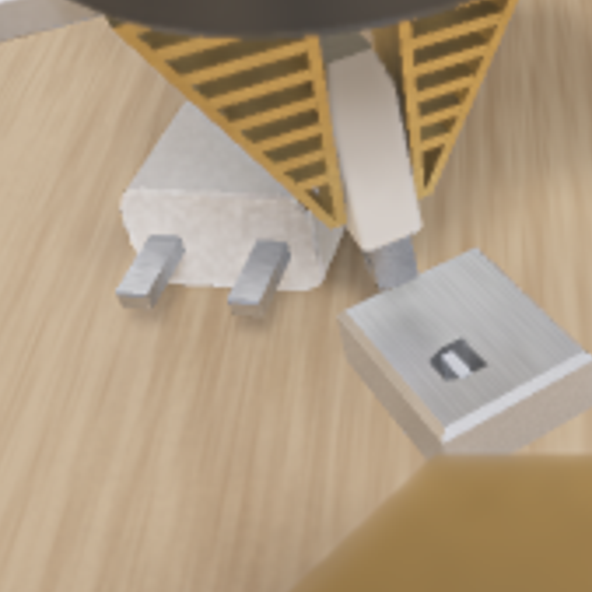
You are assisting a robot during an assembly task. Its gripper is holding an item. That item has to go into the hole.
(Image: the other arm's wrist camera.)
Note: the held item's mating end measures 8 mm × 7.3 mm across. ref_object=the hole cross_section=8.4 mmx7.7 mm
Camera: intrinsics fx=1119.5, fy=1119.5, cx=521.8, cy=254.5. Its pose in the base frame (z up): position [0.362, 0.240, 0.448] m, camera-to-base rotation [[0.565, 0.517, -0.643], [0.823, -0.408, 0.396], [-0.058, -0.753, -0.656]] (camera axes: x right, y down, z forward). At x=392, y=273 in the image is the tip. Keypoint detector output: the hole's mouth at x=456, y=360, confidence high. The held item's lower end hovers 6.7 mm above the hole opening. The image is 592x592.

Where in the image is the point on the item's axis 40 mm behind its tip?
x=348, y=83
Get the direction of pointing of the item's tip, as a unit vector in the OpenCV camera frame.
[0.09, 0.75, 0.65]
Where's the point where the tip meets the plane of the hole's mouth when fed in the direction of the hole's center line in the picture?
x=397, y=301
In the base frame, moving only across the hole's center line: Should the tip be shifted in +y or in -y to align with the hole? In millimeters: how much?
+y, 0.6 mm
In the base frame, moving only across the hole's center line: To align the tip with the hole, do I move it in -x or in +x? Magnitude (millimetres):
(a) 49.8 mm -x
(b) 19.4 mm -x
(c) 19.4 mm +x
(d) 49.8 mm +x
c
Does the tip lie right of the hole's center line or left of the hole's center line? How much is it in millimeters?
left, 8.6 mm
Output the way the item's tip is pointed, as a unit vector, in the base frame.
[0.02, 0.03, -1.00]
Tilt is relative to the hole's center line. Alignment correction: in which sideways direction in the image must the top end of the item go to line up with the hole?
Right
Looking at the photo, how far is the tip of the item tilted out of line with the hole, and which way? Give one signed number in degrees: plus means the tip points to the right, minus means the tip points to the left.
2°
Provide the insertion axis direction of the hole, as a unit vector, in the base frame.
[0.00, 0.00, -1.00]
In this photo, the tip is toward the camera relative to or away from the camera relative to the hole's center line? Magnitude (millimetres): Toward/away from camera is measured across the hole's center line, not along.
away, 17.4 mm
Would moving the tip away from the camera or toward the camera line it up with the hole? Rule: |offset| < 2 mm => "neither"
toward
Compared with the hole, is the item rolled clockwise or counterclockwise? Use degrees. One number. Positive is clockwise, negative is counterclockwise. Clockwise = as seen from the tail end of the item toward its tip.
7
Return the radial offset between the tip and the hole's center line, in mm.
19.4 mm
